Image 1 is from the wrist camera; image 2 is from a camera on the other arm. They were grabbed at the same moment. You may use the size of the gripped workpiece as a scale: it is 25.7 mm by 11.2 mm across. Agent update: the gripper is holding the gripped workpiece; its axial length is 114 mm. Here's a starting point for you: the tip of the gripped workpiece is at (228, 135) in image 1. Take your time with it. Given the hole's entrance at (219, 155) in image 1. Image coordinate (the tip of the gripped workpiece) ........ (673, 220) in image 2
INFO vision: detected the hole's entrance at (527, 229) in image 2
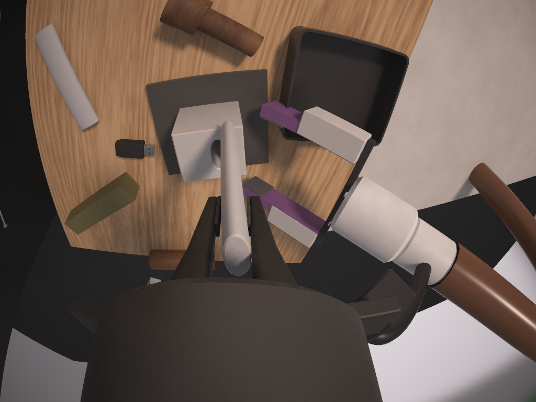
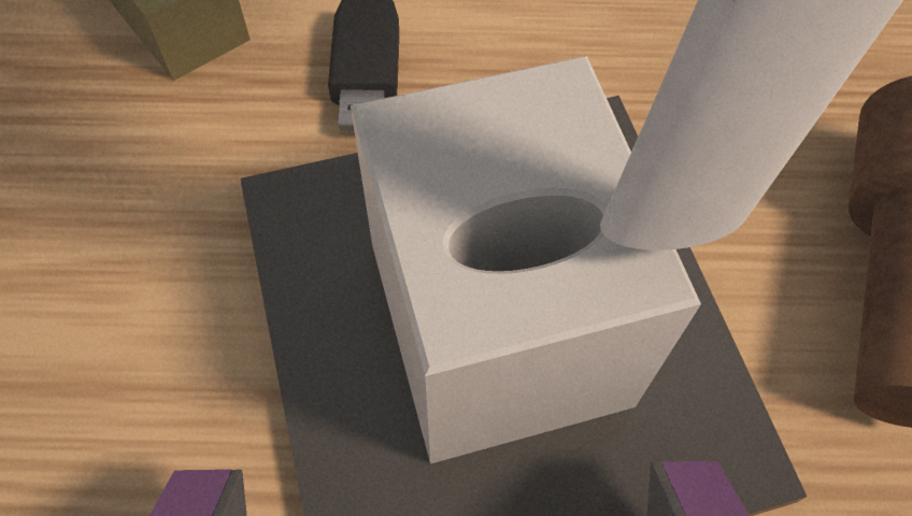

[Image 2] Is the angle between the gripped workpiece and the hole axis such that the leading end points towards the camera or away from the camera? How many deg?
Towards, 2.9°
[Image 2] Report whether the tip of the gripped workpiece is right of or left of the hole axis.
Right
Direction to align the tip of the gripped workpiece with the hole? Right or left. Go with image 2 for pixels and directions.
Left
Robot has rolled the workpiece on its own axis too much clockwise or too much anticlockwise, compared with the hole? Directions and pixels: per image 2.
clockwise
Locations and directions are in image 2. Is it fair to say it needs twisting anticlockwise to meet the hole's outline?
Yes
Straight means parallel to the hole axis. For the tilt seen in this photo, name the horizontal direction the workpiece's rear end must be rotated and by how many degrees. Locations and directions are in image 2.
Left, 3.3°
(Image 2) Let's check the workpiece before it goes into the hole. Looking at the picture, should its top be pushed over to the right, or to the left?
Left
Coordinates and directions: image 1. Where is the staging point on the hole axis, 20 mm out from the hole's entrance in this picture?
(219, 169)
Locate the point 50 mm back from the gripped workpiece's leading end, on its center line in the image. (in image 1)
(230, 170)
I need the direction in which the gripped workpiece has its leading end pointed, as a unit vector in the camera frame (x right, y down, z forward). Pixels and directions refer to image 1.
[-0.15, -0.61, 0.77]
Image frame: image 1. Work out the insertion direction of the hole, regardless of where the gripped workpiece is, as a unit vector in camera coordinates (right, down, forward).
[-0.16, -0.67, 0.72]
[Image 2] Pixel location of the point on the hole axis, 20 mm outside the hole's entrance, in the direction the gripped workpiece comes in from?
(538, 163)
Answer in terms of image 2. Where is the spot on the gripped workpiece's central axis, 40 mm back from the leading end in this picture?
(774, 45)
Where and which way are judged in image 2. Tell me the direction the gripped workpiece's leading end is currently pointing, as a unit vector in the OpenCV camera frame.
[-0.09, 0.50, 0.86]
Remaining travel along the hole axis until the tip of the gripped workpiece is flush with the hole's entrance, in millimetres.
8.6 mm
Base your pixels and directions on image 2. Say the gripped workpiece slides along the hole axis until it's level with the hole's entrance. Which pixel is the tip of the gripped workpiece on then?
(661, 246)
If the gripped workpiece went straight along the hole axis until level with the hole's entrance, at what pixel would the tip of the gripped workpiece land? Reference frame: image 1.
(228, 130)
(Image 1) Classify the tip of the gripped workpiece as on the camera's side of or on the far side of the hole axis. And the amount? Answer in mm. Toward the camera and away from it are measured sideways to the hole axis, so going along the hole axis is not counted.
Camera's side, 21.9 mm
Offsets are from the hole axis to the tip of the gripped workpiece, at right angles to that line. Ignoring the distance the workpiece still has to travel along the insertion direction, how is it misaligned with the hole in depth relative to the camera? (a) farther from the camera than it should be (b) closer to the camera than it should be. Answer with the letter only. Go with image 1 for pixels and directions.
b
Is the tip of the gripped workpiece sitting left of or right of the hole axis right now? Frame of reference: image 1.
Right
